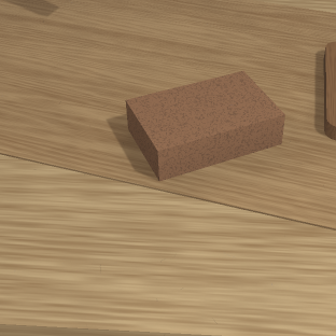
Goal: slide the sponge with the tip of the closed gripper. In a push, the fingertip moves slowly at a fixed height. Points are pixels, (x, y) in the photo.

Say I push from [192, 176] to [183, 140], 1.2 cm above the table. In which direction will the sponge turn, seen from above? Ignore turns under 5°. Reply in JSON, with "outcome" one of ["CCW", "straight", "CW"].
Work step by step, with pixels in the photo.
In the photo, it goes mostly up.
The center of mass is at [204, 122].
The push's line passes left of the center of mass.
Pushing up, left of the center of mass, turns it clockwise.
Answer: {"outcome": "CW"}
